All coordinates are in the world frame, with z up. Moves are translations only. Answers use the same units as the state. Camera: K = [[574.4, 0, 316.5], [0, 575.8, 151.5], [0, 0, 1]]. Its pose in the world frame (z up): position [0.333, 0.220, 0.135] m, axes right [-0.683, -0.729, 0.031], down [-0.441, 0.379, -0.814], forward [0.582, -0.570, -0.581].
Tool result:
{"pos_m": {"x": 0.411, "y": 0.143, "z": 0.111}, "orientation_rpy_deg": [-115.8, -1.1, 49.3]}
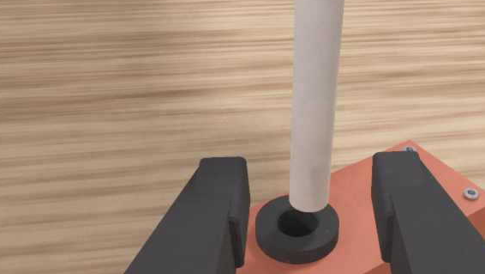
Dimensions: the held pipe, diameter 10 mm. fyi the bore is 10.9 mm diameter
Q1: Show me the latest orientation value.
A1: [-115.8, -1.1, 49.3]
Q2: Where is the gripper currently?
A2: {"x": 0.411, "y": 0.143, "z": 0.111}
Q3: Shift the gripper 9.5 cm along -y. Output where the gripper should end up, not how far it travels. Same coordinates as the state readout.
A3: {"x": 0.411, "y": 0.048, "z": 0.111}
